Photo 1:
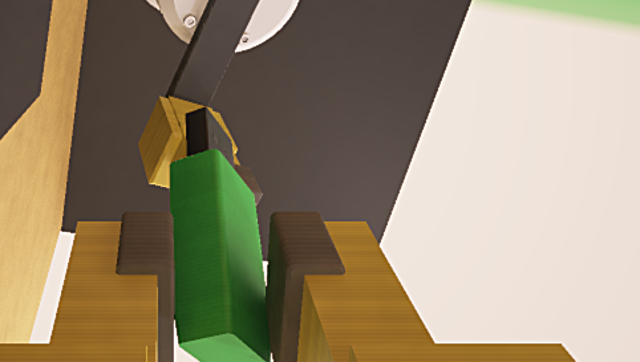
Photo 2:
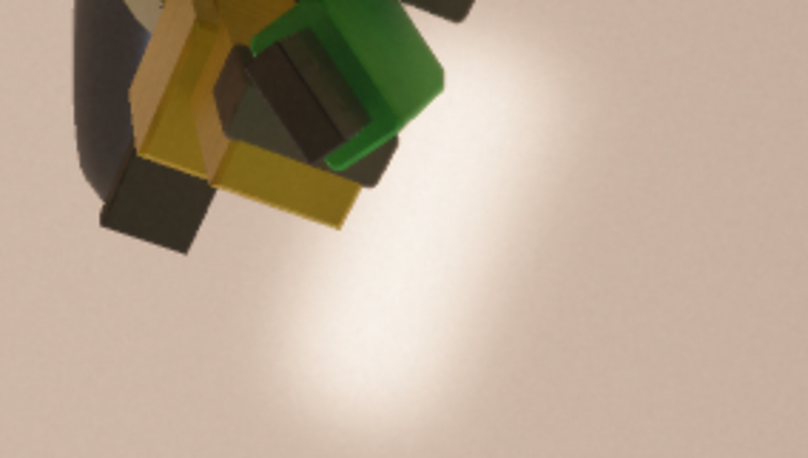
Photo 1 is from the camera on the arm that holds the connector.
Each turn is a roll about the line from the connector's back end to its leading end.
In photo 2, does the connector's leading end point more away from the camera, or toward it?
toward
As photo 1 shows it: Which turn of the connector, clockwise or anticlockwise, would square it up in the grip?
clockwise
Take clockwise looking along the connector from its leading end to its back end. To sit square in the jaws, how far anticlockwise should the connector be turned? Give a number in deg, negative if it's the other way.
29
